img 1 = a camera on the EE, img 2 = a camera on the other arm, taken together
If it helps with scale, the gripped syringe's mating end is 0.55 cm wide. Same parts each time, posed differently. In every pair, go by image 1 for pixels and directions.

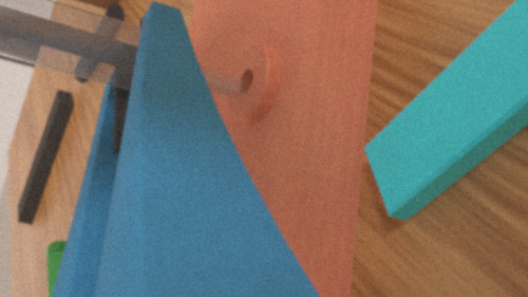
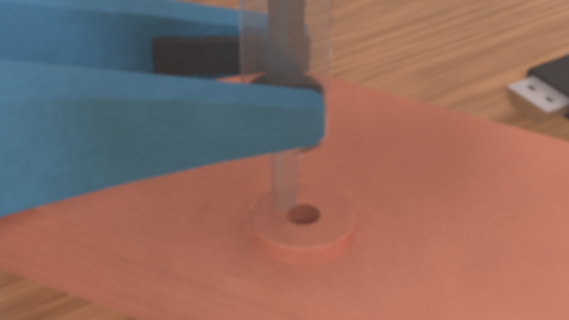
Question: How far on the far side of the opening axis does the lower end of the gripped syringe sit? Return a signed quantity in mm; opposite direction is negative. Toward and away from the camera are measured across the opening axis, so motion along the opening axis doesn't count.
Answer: -2.1

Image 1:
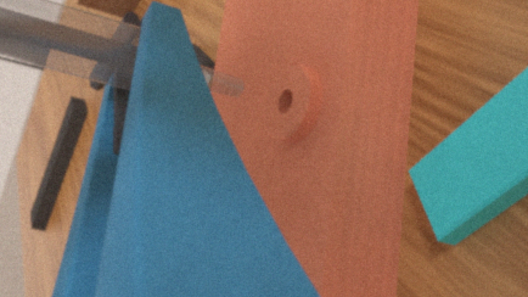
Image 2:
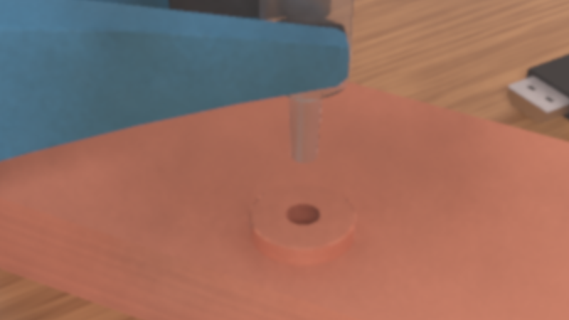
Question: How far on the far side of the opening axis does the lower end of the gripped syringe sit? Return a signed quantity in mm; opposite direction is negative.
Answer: 0.0
